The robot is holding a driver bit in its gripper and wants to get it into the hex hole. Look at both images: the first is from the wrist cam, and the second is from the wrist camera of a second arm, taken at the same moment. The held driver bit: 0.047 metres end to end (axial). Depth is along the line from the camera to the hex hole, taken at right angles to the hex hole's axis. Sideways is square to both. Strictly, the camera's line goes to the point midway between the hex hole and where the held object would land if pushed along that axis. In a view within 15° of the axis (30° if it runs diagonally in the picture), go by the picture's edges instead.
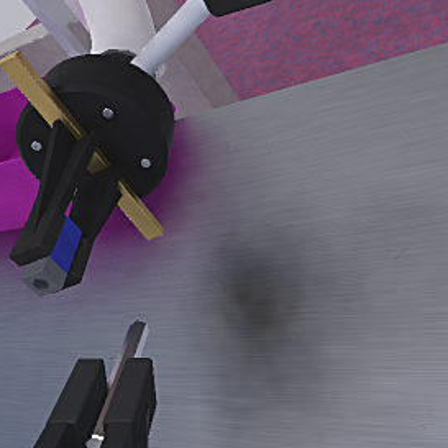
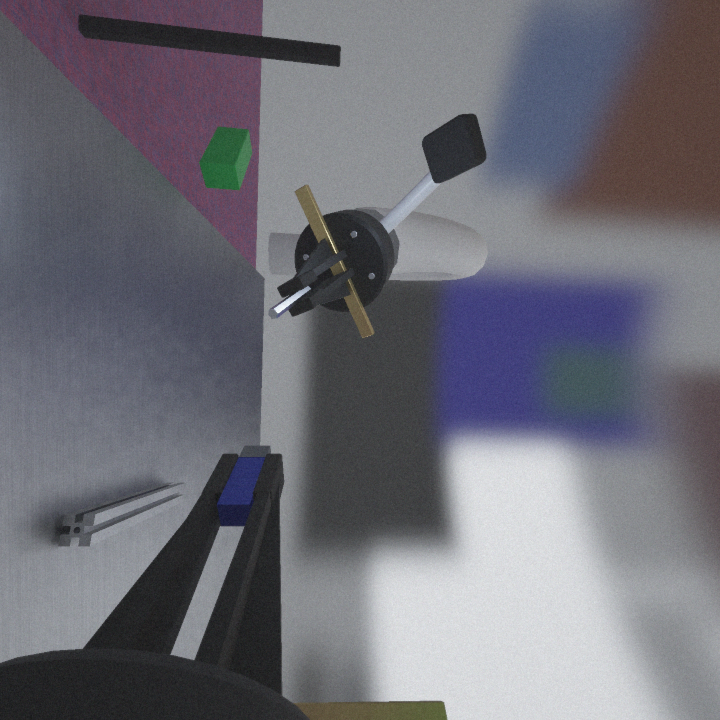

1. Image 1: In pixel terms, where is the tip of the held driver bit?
[139, 327]

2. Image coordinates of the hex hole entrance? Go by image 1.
[41, 284]

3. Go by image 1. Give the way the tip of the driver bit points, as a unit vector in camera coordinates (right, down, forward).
[-0.03, -0.38, 0.92]

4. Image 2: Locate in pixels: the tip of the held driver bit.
[272, 314]

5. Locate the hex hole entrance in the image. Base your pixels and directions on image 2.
[258, 455]

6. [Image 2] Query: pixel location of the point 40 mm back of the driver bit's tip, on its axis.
[302, 292]

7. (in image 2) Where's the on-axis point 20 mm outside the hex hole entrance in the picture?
[268, 430]

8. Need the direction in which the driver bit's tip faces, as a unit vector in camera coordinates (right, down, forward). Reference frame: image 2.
[-0.25, 0.46, -0.85]

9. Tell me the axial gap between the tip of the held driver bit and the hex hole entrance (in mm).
42.9 mm

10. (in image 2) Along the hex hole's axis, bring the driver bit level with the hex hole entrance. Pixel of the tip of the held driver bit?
[250, 341]

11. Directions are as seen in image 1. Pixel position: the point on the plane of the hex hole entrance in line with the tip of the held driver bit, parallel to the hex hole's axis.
[157, 235]

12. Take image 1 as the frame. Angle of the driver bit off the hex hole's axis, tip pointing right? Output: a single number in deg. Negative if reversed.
7

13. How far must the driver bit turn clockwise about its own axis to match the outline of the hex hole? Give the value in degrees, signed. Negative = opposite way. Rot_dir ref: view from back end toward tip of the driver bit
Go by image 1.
-13

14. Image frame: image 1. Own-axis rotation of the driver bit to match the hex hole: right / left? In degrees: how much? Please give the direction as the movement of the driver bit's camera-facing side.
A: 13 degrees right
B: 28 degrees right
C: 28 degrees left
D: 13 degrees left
D

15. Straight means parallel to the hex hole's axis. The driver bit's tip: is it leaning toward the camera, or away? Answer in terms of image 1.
away

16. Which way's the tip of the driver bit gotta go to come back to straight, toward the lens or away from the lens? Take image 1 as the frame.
Toward

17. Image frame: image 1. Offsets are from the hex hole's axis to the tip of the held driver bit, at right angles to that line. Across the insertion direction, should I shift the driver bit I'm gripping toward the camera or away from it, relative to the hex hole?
I should shift it away from the camera.

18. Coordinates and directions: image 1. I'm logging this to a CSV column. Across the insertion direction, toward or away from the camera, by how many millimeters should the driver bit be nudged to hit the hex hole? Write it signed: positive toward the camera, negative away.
-42.2
